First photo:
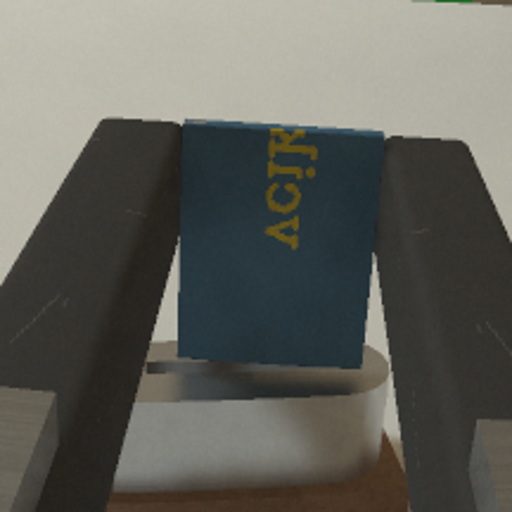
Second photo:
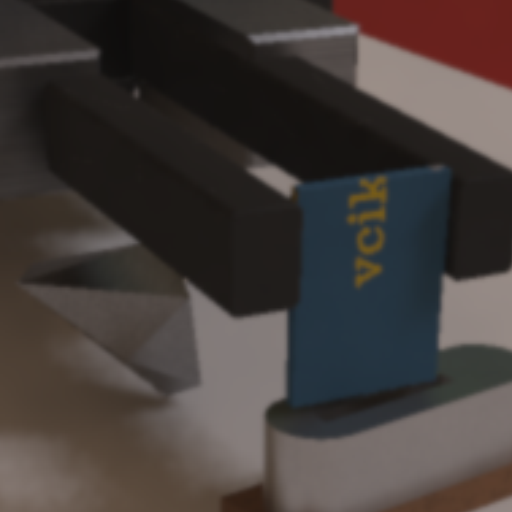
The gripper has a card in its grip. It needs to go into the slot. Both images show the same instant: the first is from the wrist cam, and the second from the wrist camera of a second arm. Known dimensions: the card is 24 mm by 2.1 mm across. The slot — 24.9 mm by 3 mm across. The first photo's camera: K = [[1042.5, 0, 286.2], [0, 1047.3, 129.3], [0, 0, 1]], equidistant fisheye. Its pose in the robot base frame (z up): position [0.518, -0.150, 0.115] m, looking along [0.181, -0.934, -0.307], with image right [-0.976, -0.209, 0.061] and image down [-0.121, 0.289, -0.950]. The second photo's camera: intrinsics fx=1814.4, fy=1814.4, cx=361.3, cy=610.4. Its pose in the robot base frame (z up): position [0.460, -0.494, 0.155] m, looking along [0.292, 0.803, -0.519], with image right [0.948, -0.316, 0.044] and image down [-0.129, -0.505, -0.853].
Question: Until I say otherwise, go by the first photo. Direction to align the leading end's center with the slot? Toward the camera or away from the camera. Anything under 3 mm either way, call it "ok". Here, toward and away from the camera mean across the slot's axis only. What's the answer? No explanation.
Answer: ok

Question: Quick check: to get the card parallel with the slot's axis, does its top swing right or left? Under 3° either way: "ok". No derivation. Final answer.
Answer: ok

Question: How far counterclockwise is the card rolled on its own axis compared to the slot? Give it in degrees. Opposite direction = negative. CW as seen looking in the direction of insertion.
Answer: -11

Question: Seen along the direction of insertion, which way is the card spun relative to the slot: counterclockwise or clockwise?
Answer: It's spun clockwise.

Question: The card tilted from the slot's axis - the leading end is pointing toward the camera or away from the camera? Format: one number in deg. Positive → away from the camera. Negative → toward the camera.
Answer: 0
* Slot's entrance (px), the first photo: (240, 365)
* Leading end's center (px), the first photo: (269, 361)
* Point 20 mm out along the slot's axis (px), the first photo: (247, 226)
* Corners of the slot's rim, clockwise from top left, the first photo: (145, 361), (330, 356), (335, 367), (146, 373)
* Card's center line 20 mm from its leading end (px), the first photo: (278, 220)
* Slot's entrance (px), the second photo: (386, 397)
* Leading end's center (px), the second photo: (362, 391)
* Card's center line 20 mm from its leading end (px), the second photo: (368, 260)
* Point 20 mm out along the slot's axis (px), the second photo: (393, 267)
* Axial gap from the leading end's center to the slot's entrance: 1.3 mm
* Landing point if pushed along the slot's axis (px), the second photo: (361, 400)
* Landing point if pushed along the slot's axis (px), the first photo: (268, 369)
